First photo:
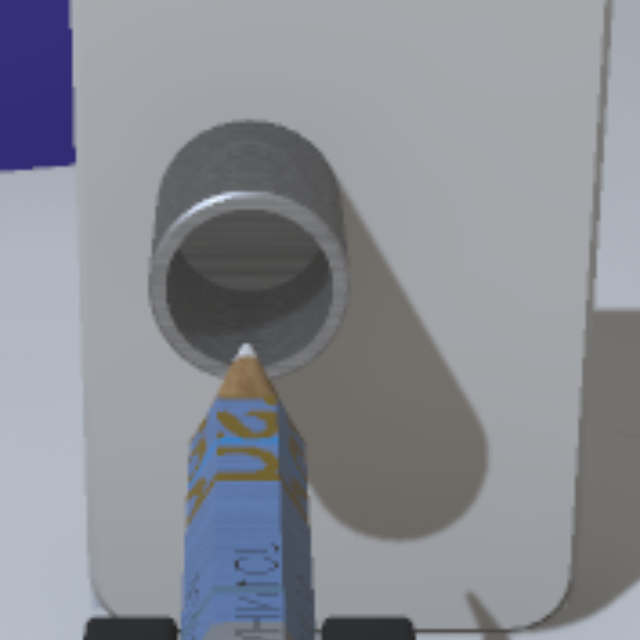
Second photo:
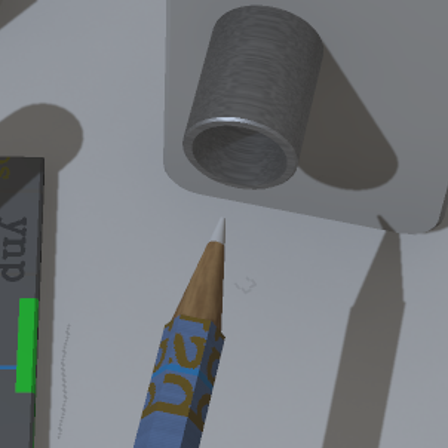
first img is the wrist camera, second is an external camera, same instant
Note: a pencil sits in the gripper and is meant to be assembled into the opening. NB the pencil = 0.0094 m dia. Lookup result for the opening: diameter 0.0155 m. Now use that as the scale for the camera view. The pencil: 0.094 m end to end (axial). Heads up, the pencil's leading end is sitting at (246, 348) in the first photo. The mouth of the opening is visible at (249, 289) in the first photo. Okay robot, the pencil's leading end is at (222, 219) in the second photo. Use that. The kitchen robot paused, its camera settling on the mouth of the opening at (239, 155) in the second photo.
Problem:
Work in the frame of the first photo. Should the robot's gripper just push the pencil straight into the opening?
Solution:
Yes. It's lined up and straight, so push it straight in.

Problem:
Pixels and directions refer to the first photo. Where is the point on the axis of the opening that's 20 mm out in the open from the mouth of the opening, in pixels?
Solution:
(249, 370)

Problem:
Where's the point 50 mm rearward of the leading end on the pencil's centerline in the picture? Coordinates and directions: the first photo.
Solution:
(248, 608)

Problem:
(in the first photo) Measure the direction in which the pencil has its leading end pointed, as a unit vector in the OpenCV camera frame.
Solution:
[0.00, -0.43, 0.90]

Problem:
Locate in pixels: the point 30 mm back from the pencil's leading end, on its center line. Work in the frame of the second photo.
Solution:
(181, 383)

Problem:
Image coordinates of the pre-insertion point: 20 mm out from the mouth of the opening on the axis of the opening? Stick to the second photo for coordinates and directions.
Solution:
(213, 259)

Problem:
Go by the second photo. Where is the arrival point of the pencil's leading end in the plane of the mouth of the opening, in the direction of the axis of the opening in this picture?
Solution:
(237, 160)

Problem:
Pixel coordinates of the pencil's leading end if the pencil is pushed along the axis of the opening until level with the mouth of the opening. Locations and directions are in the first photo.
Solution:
(246, 303)
